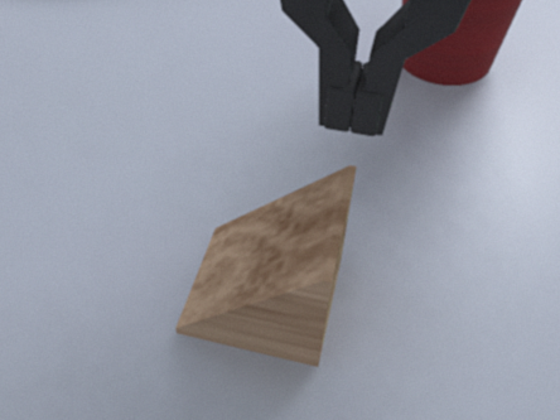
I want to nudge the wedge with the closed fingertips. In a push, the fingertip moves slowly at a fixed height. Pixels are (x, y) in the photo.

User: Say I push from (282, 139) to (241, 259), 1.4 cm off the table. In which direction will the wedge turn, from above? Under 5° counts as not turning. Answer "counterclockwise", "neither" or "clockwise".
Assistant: counterclockwise
